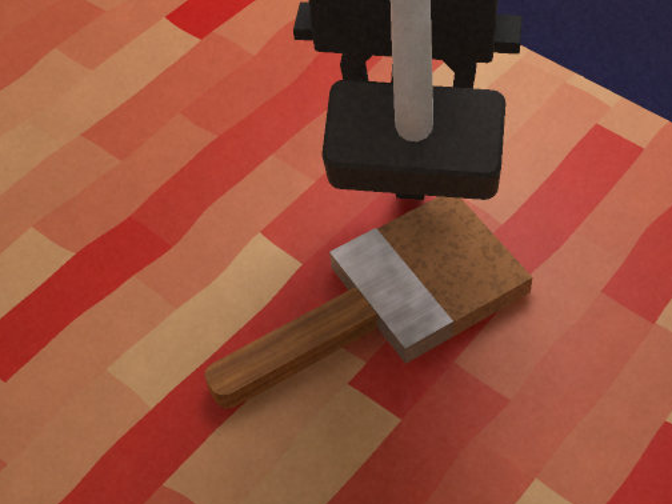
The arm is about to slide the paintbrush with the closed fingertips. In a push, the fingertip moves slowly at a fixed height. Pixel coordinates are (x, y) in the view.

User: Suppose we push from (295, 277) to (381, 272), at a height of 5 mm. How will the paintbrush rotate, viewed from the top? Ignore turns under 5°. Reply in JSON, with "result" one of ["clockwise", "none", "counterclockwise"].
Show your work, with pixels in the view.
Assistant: In the view, it goes mostly right.
The center of mass is at (388, 295).
The push's line passes above the center of mass.
Pushing right, above the center of mass, turns it clockwise.
Answer: {"result": "clockwise"}
